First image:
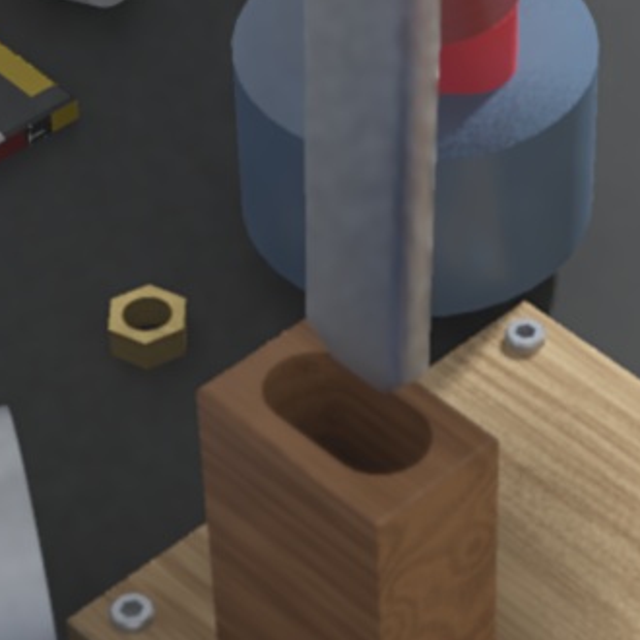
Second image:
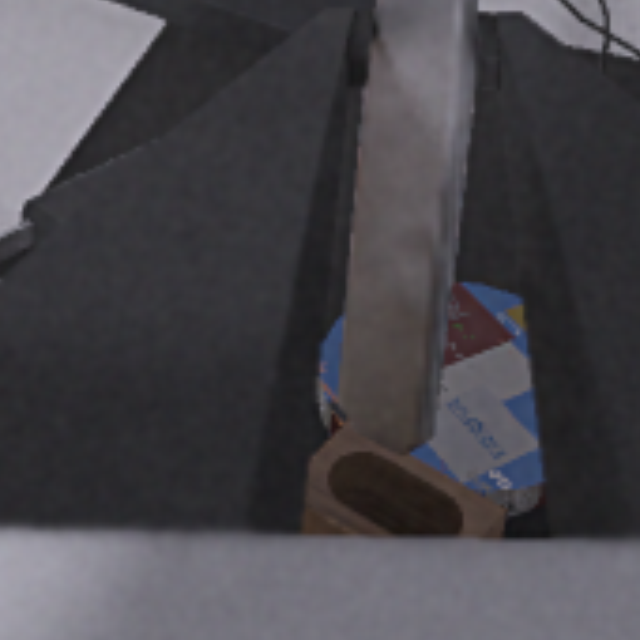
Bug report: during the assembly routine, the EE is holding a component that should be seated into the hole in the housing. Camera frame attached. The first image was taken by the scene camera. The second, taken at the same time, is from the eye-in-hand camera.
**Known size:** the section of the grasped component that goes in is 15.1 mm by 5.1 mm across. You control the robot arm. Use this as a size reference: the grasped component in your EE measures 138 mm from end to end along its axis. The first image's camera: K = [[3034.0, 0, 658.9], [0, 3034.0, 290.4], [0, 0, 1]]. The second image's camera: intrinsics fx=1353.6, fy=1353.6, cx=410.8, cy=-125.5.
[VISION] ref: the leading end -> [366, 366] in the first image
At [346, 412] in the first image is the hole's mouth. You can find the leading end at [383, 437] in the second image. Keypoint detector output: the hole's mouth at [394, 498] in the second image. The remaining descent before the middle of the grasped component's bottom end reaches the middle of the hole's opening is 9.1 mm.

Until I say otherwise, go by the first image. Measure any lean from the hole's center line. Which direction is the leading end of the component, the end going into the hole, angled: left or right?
left
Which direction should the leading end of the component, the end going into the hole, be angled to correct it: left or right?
right
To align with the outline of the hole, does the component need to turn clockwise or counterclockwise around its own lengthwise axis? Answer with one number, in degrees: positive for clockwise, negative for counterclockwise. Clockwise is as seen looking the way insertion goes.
1
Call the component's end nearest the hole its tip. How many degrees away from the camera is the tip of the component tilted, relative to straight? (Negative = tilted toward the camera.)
2°
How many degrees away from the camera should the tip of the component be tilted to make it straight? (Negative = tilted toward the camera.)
-2°
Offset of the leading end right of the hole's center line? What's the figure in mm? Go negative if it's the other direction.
2.2
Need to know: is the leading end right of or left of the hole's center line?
right
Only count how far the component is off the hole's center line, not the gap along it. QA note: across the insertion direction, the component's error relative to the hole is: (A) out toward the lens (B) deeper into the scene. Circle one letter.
A
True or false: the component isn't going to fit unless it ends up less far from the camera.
False
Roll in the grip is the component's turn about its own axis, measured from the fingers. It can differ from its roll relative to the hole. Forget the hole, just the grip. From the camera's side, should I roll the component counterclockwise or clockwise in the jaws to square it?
counterclockwise
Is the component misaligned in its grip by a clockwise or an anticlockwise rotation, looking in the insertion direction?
Clockwise
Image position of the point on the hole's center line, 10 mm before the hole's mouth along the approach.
[344, 343]
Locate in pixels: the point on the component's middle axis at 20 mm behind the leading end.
[368, 224]
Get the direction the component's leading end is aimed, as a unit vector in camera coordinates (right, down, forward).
[-0.08, 0.71, 0.70]
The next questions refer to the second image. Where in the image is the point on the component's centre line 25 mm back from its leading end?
[398, 289]
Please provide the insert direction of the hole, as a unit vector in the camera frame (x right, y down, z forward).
[-0.12, 0.92, 0.37]
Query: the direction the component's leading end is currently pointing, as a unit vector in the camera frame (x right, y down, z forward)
[-0.09, 0.93, 0.35]
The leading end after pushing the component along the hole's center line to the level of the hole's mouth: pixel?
[375, 486]
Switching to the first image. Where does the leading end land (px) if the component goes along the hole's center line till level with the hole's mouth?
[368, 428]
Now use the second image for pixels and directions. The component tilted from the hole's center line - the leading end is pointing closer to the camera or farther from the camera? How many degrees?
1° closer
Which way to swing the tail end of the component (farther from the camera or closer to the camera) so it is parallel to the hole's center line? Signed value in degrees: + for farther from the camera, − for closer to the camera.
-1
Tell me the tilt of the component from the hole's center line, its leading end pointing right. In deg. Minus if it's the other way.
2
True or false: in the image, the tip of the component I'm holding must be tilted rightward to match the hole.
False
